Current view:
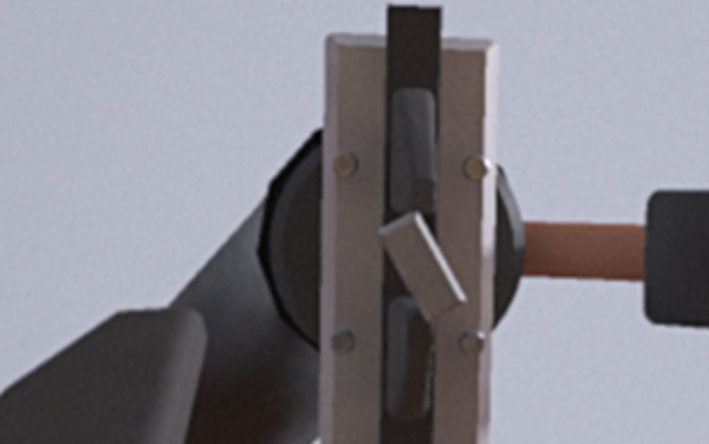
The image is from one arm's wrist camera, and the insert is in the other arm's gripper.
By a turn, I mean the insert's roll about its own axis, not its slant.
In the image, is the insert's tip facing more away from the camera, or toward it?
toward
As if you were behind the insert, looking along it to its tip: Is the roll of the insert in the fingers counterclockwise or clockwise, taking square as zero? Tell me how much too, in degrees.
30° clockwise
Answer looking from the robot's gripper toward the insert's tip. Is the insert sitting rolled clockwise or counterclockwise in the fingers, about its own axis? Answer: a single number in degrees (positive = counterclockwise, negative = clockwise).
-30
